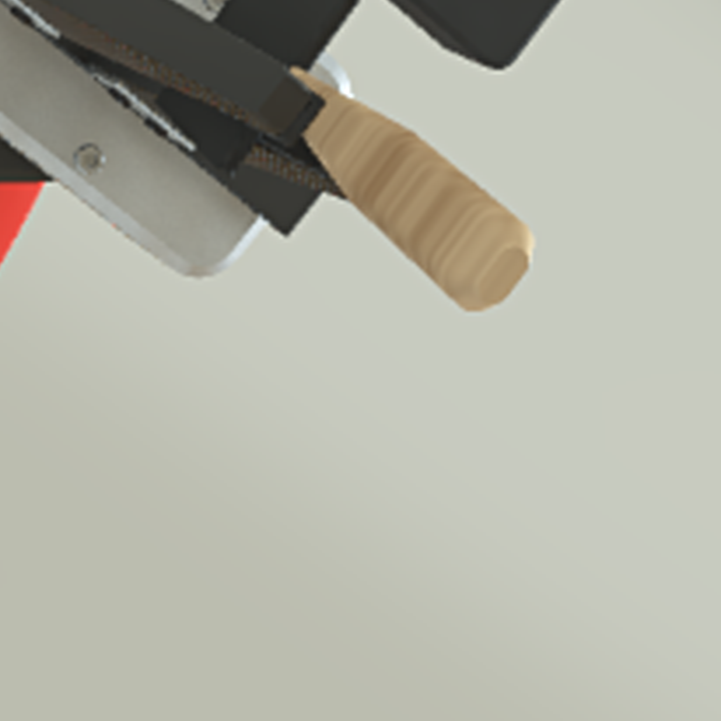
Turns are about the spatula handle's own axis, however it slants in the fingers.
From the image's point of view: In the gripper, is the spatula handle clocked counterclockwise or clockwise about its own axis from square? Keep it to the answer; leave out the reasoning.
Counterclockwise
